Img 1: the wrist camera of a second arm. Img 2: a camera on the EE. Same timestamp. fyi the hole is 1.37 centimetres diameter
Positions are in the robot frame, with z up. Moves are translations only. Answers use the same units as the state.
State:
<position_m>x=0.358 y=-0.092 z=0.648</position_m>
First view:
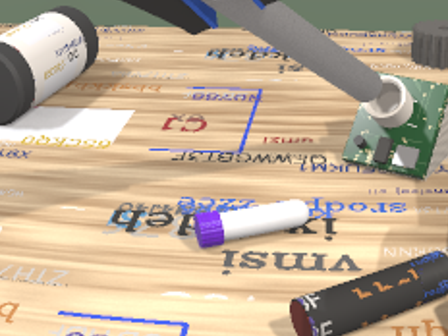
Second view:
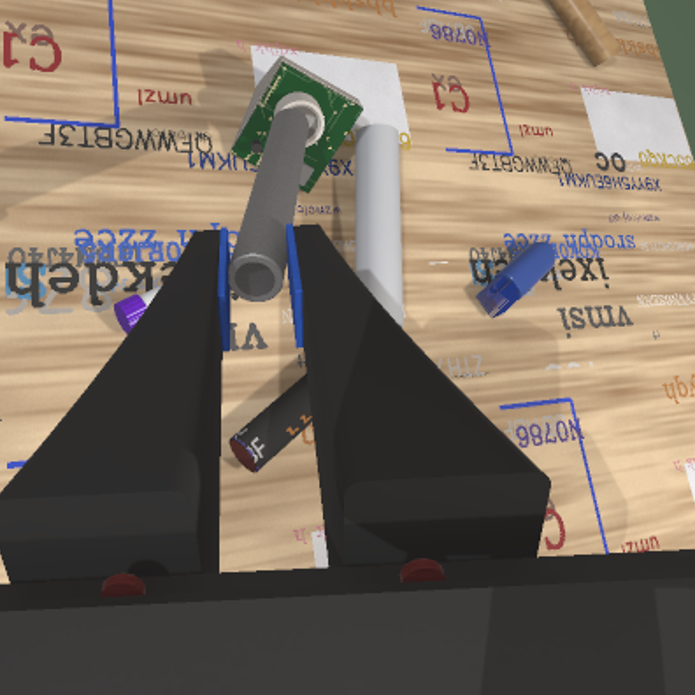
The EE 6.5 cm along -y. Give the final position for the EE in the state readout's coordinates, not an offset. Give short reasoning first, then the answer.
Now at x=0.358 y=-0.092 z=0.648
Move by x=0.000 y=-0.065 z=0.000
x: 0.358 + 0.000 = 0.358
y: -0.092 - 0.065 = -0.157
z: 0.648 + 0.000 = 0.648
=> x=0.358 y=-0.157 z=0.648
